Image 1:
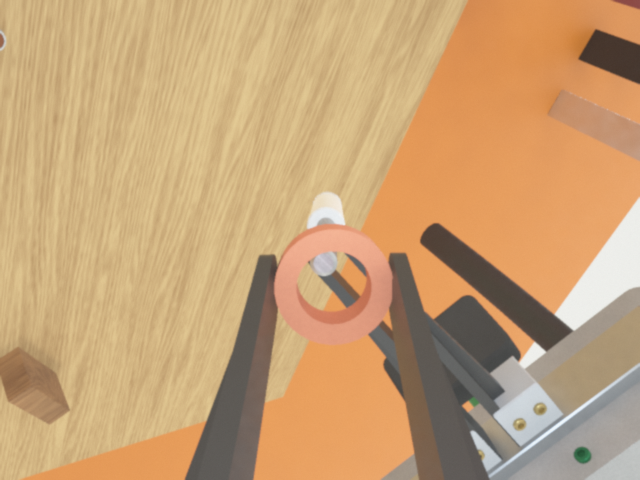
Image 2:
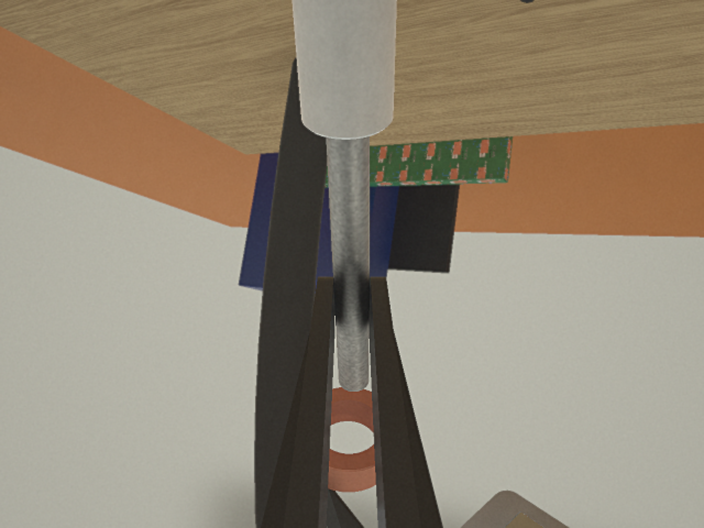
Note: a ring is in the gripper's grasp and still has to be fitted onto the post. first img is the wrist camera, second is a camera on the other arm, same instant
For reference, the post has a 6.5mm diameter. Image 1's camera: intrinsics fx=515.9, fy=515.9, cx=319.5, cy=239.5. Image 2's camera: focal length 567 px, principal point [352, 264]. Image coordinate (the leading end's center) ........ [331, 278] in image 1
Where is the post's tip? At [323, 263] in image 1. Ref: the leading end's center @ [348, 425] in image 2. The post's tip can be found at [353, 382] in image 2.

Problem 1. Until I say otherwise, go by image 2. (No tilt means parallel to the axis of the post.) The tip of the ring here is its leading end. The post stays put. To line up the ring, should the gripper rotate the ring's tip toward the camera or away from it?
Rotate the tip 2° toward the camera.

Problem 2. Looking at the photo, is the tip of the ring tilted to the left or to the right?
To the right.

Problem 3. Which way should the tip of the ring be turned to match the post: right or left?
Left

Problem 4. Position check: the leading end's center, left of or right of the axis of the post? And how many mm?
left, 1.4 mm

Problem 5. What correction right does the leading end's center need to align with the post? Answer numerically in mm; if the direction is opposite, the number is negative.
1.4

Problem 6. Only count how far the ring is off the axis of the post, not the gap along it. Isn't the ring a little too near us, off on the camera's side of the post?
Yes

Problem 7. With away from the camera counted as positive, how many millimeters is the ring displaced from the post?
-1.3 mm

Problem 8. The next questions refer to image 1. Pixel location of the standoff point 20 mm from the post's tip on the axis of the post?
[322, 285]

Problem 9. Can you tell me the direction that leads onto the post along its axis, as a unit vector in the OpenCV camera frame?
[0.02, -0.17, 0.98]

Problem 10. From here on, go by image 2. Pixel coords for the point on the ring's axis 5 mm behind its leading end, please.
[348, 438]

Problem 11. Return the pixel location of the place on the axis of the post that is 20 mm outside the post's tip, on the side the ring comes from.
[355, 436]

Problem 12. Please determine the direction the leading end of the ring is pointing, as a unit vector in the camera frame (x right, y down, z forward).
[0.02, -0.79, -0.61]

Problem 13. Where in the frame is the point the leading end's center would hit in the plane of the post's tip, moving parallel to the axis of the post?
[347, 387]

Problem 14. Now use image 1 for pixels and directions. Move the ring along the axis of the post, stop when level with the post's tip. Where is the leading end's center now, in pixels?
[331, 263]
